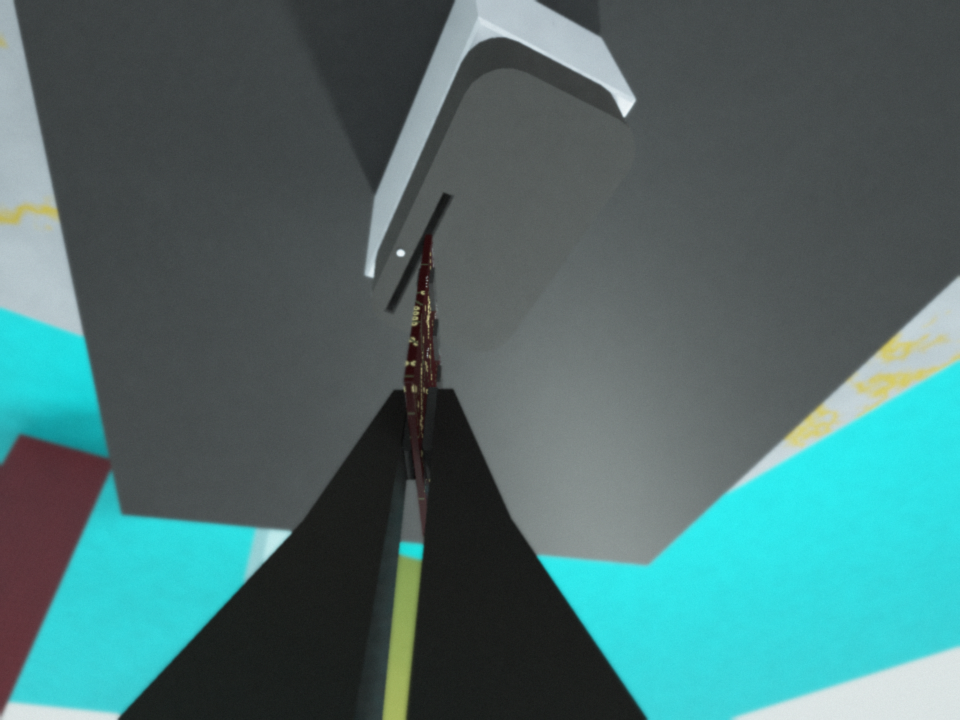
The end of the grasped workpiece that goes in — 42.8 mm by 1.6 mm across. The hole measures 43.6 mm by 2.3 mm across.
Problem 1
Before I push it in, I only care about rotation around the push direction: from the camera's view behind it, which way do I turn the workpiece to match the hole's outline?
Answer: Clockwise
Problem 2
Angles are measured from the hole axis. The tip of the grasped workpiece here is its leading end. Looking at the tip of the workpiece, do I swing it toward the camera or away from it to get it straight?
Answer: Toward
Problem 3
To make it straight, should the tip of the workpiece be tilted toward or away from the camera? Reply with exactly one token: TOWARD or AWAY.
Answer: TOWARD
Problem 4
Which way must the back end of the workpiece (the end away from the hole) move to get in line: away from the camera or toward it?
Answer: Away from the camera
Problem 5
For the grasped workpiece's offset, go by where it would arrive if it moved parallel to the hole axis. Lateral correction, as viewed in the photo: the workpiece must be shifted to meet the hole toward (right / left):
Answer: Left
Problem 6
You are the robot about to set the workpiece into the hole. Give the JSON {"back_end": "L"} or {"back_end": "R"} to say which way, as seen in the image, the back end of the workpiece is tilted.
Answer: {"back_end": "L"}
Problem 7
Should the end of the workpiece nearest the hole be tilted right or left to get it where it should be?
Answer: left
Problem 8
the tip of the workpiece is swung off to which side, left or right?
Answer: right
